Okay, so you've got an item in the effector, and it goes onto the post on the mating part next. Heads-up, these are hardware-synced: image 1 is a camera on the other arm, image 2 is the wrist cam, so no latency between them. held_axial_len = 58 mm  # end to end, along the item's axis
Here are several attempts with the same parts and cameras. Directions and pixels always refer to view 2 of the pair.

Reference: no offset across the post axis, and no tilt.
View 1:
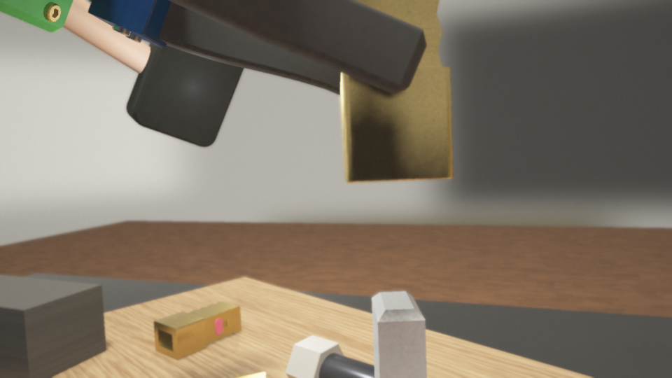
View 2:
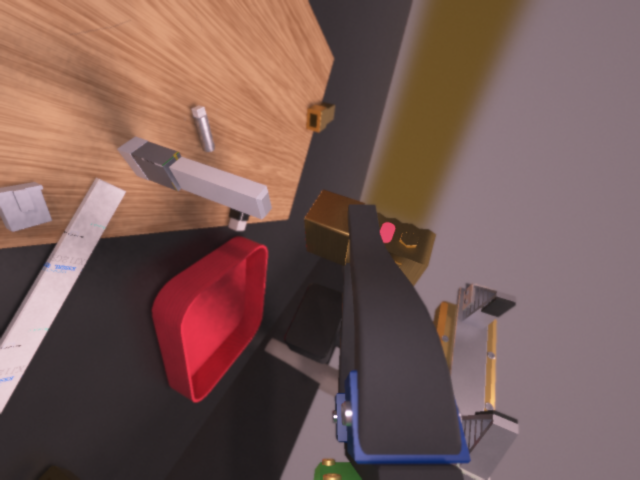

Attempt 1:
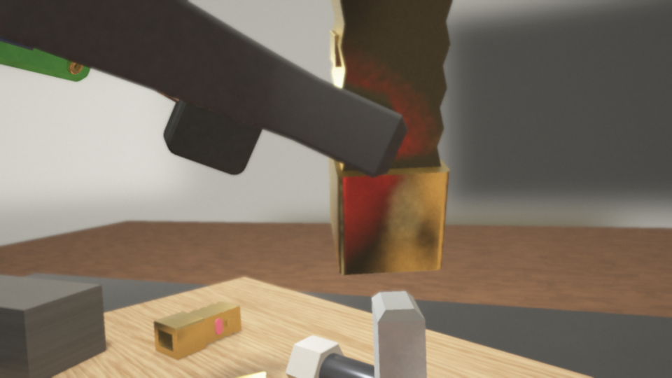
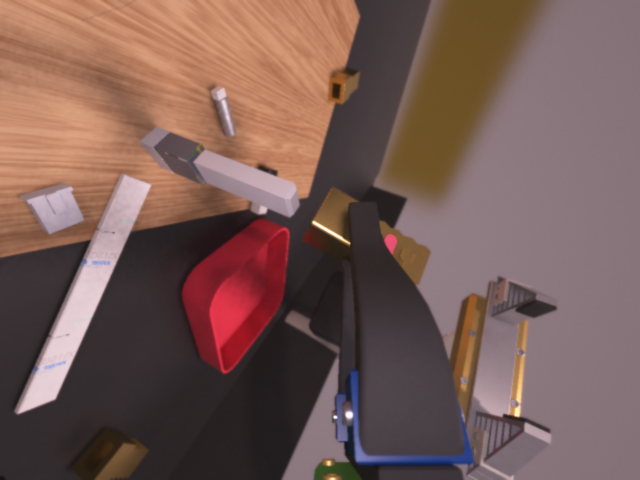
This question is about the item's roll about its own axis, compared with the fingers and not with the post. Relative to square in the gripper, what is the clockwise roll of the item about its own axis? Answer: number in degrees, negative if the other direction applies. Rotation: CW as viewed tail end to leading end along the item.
-12.2
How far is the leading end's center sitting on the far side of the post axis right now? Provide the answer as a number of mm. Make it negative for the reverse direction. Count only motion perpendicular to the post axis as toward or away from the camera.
-2.9
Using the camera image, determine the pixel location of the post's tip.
x=295, y=202
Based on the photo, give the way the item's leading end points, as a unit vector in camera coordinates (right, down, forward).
[-0.87, -0.50, -0.06]

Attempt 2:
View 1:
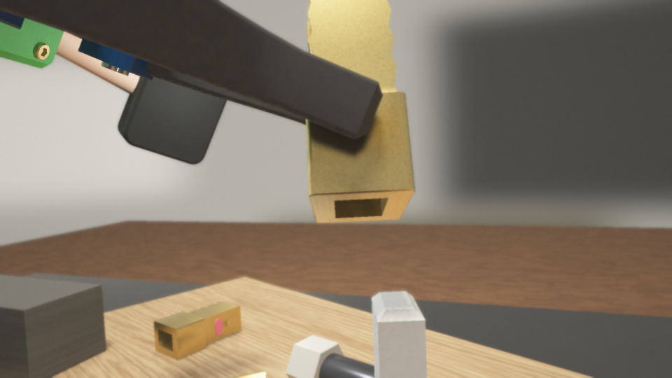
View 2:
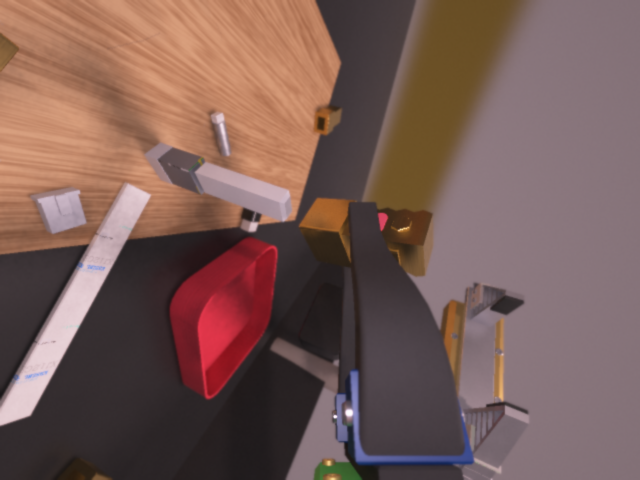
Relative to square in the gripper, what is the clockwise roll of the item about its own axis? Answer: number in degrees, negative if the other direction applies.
-0.1
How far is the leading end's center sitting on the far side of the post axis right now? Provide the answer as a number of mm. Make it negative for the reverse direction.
-4.3
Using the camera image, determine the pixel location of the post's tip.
x=288, y=207
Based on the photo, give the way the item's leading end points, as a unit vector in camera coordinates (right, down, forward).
[-0.85, -0.13, 0.51]

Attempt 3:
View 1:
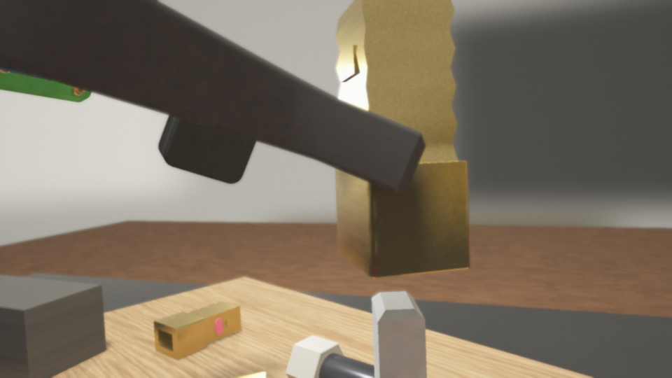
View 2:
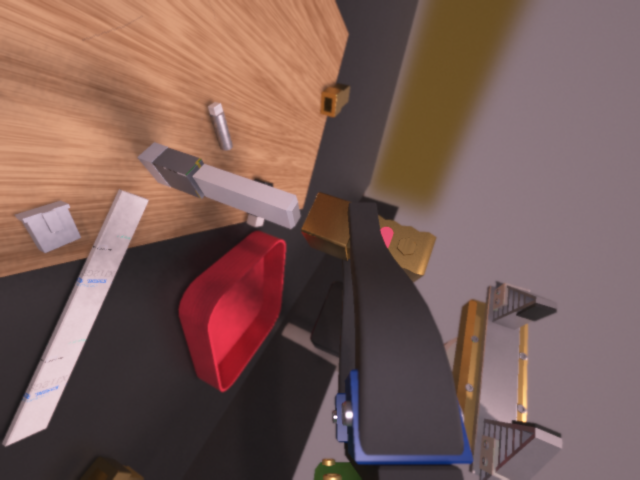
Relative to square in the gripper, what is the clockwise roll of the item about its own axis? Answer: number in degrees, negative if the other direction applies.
-18.8
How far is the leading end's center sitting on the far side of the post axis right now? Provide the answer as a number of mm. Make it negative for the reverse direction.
1.7
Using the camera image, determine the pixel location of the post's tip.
x=296, y=213
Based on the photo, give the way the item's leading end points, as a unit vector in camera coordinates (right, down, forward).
[-0.91, -0.34, 0.24]

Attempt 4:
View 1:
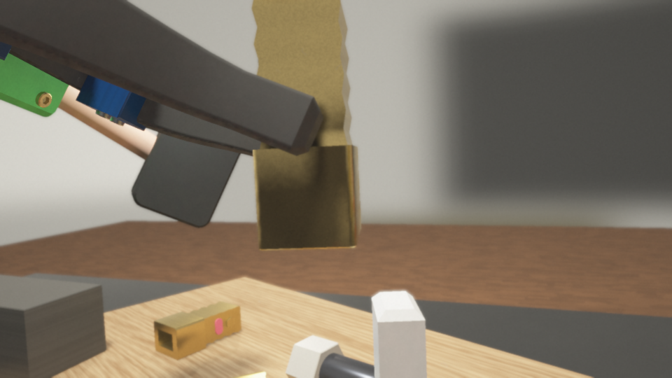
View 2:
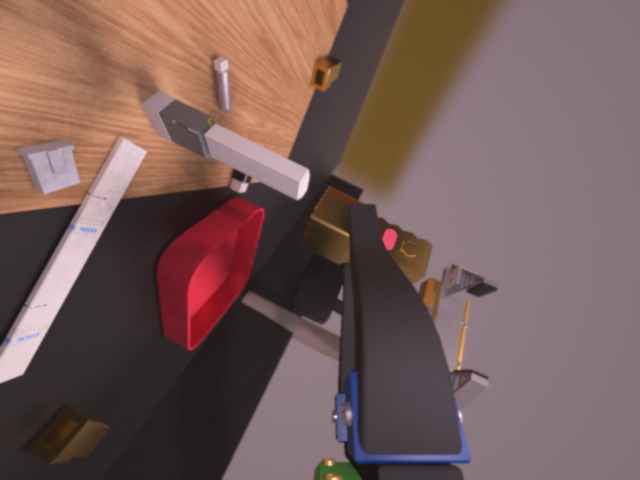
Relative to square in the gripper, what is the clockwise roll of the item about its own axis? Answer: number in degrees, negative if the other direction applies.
0.0
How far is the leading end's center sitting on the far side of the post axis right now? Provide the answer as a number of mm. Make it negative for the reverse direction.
-16.0
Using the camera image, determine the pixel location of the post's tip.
x=305, y=186
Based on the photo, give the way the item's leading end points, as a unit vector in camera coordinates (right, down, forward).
[-0.89, -0.46, 0.06]

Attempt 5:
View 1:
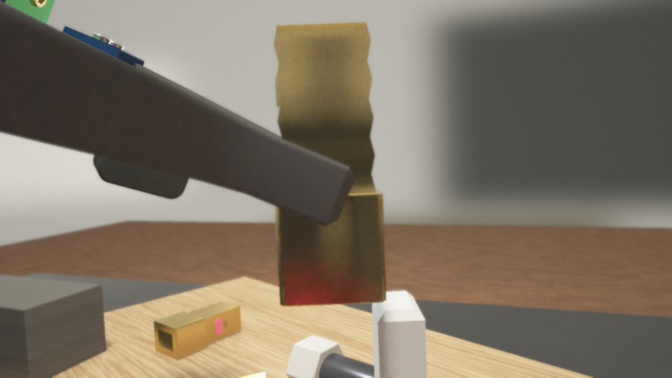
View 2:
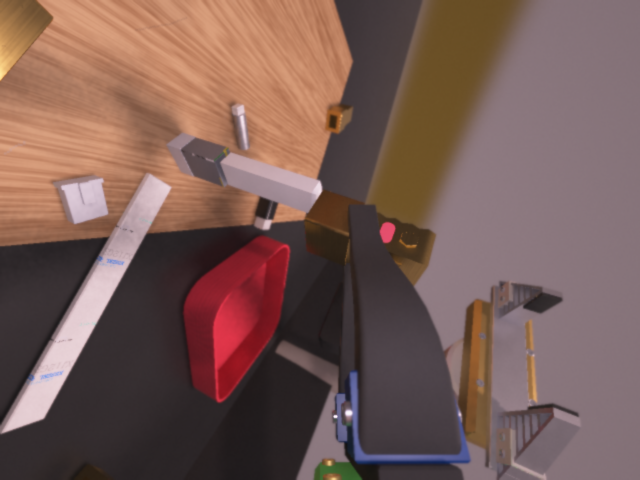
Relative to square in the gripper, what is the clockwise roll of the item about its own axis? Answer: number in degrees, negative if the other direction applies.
0.0
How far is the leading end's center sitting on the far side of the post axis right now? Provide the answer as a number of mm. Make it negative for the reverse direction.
-8.8
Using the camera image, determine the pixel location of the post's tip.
x=319, y=199
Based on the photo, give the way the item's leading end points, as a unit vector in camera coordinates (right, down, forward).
[-0.91, -0.34, 0.24]
